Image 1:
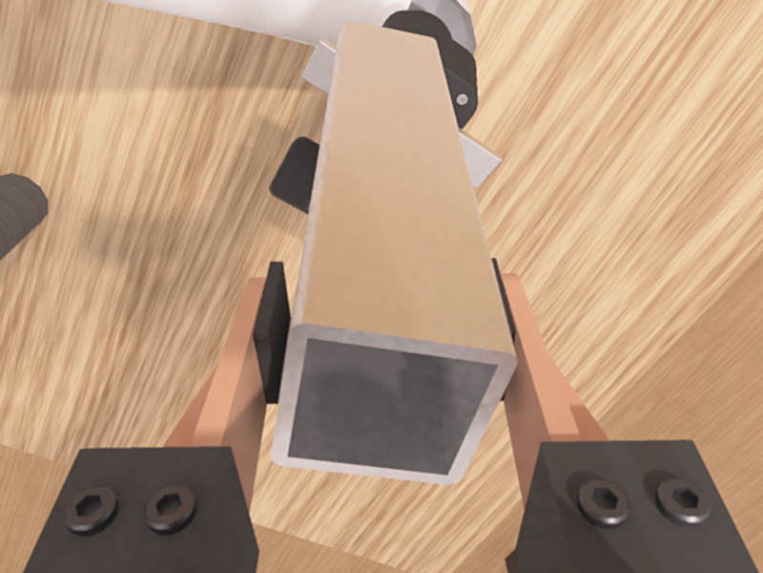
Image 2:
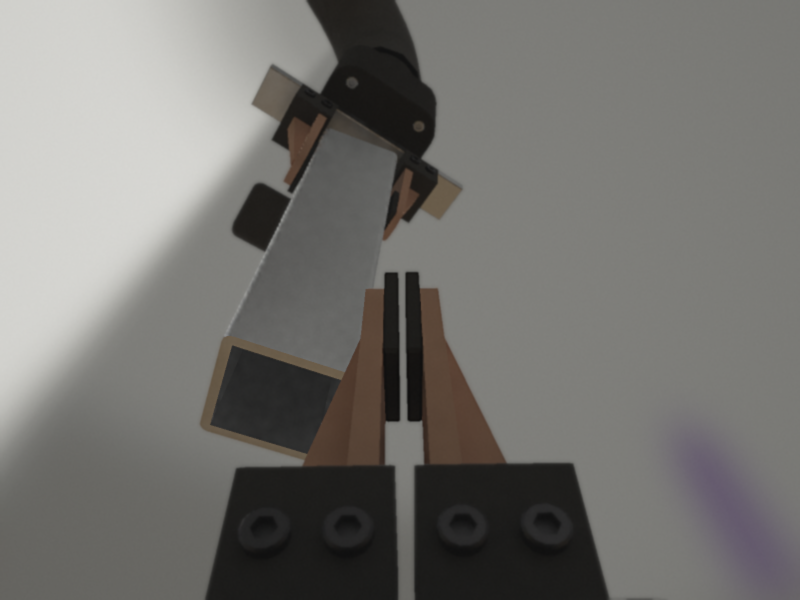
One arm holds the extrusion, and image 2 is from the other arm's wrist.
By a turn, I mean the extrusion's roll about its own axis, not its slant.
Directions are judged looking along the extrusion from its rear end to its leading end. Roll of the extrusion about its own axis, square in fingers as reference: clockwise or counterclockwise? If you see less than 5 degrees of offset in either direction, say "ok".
clockwise
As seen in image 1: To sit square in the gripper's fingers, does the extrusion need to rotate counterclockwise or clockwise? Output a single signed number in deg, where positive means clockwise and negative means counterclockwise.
-12
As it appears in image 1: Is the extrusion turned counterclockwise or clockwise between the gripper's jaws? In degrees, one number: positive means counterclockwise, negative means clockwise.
-12
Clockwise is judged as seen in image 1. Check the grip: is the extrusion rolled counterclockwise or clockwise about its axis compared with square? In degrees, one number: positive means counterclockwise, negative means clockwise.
-12
